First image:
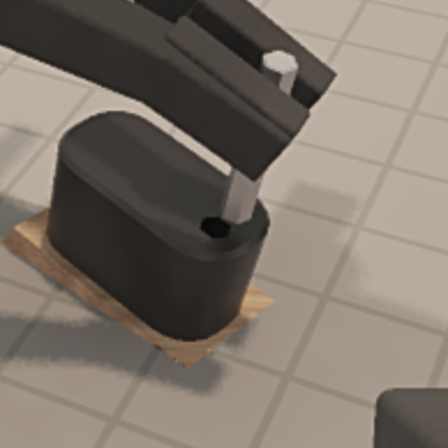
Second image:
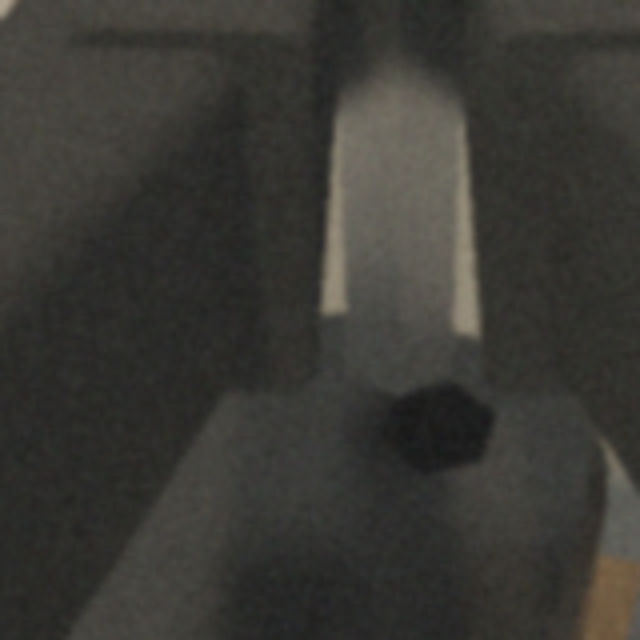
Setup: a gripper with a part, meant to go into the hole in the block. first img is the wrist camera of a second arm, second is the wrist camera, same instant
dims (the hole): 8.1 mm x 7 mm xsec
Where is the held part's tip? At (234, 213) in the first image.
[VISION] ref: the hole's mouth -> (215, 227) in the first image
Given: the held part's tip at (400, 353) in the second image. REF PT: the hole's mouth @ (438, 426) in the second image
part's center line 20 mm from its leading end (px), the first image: (253, 150)
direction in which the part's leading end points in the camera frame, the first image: [-0.07, 0.66, 0.75]
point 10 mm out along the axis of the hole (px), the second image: (440, 335)
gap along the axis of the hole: 0.42 cm
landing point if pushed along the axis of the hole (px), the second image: (399, 390)
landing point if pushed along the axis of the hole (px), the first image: (230, 226)
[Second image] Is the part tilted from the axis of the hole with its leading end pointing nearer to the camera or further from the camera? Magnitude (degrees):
1 deg further
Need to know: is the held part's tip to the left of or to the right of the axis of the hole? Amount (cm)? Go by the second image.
0.26 cm left
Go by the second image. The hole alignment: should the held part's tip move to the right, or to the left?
right
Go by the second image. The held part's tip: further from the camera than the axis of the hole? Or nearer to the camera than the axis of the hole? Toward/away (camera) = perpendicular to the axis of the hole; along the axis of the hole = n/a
further
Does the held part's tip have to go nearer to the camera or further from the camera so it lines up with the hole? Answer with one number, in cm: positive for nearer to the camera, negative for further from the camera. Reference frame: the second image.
0.30
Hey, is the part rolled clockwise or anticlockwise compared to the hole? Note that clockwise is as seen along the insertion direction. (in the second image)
anticlockwise
